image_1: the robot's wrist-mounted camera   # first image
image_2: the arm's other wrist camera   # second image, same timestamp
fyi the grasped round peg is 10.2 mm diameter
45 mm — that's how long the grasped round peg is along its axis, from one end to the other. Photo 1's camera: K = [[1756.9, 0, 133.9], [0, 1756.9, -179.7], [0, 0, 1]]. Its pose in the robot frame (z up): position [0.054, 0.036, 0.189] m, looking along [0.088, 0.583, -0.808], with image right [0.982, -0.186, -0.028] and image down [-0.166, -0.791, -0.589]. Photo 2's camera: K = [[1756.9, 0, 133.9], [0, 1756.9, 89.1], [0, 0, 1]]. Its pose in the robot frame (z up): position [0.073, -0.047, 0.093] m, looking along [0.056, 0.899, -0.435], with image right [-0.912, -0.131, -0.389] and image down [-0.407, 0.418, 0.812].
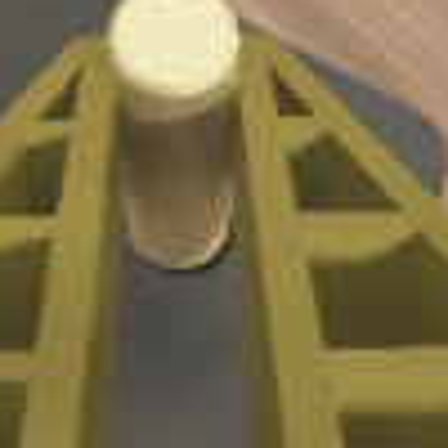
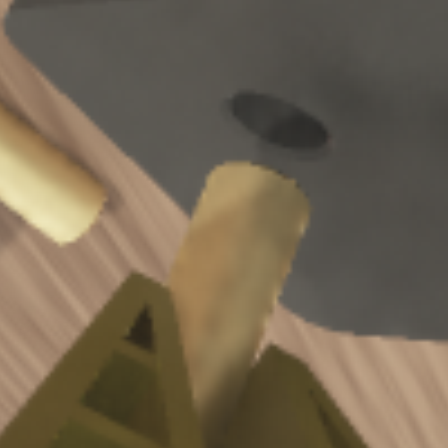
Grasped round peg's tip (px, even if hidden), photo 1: [178, 221]
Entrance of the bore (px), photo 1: [182, 225]
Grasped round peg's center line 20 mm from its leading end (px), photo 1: [176, 149]
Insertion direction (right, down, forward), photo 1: [0.03, 0.59, 0.81]
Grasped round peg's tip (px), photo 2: [262, 189]
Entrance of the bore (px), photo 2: [276, 127]
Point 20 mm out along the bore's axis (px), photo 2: [200, 302]
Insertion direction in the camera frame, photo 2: [0.39, -0.81, 0.43]
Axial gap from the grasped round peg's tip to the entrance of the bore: 8.0 mm
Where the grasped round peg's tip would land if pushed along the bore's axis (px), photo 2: [291, 120]
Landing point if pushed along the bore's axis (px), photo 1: [178, 252]
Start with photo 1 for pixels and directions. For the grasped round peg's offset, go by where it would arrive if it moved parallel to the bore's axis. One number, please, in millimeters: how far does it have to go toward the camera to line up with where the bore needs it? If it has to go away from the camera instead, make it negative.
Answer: -2.9 mm
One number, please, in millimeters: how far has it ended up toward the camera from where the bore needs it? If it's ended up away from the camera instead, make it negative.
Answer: +2.9 mm
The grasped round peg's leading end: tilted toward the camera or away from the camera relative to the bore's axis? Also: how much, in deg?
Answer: Away, 5°
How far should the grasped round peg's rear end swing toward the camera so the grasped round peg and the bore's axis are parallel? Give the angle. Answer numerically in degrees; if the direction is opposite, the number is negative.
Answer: -5
